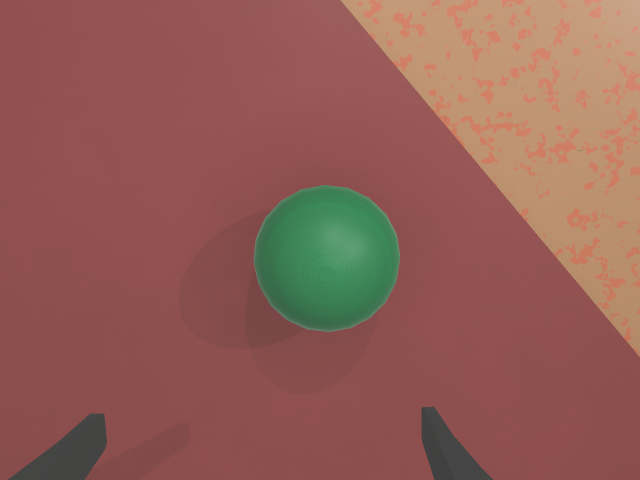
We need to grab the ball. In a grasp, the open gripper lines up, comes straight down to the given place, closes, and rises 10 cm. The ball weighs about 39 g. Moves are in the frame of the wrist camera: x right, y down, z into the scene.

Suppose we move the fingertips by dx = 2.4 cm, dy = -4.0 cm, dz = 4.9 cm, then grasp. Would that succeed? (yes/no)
yes
